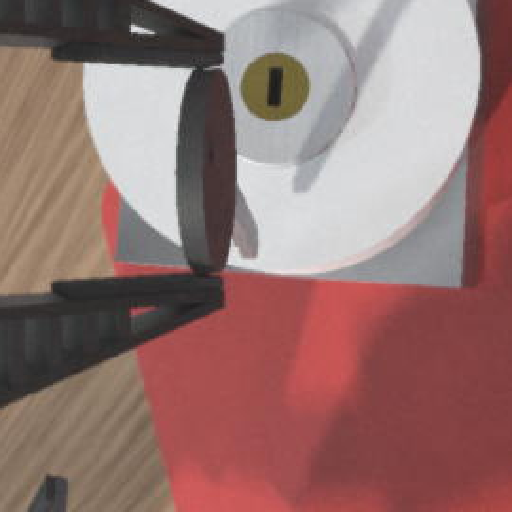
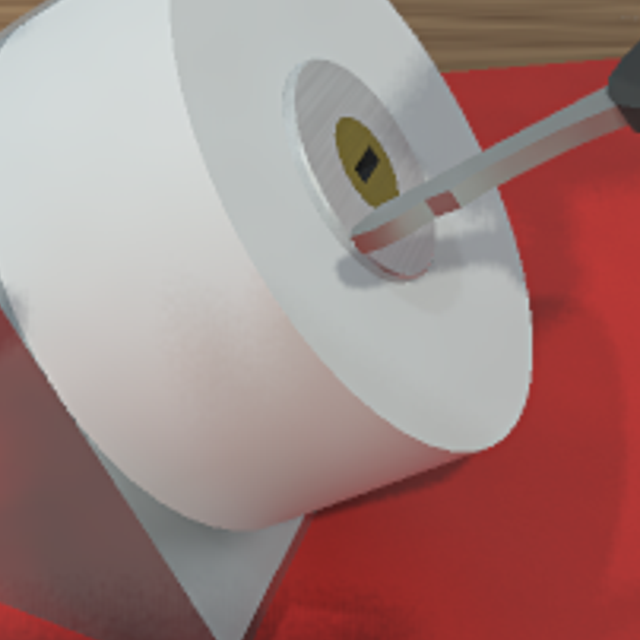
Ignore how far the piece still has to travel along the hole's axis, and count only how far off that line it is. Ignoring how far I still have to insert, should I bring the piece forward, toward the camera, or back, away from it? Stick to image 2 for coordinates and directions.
I should bring it back.

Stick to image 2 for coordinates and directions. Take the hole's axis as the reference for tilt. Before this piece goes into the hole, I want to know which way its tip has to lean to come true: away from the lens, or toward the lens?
Away from the lens

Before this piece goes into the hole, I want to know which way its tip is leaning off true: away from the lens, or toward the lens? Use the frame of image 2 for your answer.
Toward the lens

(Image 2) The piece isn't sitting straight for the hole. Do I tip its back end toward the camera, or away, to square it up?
Toward

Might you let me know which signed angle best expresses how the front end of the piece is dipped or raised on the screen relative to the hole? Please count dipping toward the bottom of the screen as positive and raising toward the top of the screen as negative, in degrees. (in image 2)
+2°

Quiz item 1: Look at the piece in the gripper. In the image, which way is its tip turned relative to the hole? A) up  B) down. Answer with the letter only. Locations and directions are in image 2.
B

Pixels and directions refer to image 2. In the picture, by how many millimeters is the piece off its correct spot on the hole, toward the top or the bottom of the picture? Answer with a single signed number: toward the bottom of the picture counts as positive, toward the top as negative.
+7.5 mm

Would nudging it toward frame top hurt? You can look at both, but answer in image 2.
No

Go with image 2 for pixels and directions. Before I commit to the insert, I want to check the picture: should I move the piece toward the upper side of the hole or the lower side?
Move it toward the upper side in the picture.
